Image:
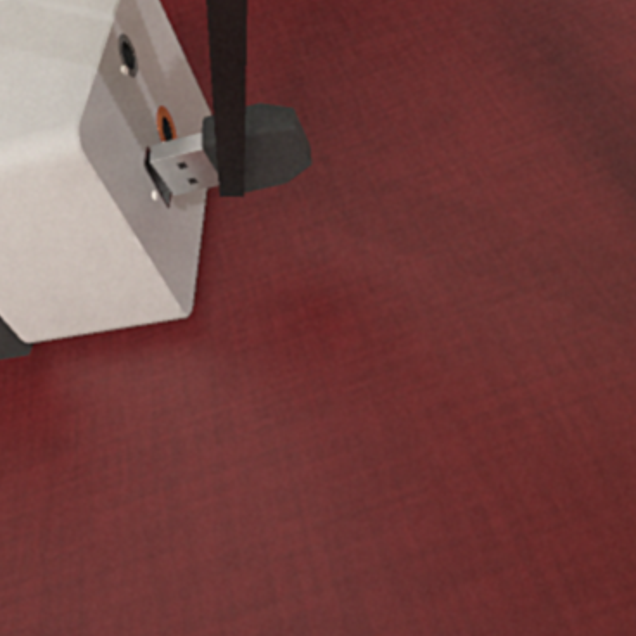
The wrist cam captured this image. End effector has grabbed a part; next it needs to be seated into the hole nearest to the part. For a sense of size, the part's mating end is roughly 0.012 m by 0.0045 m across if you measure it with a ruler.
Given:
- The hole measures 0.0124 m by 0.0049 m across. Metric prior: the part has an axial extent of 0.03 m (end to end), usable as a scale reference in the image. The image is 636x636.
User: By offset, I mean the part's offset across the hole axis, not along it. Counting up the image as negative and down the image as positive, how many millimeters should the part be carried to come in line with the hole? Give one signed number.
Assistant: +1.2 mm
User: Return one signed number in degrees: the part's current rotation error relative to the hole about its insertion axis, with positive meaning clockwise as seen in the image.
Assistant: -8
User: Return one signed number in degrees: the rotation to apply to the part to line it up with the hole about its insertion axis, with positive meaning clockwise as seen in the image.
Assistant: 8
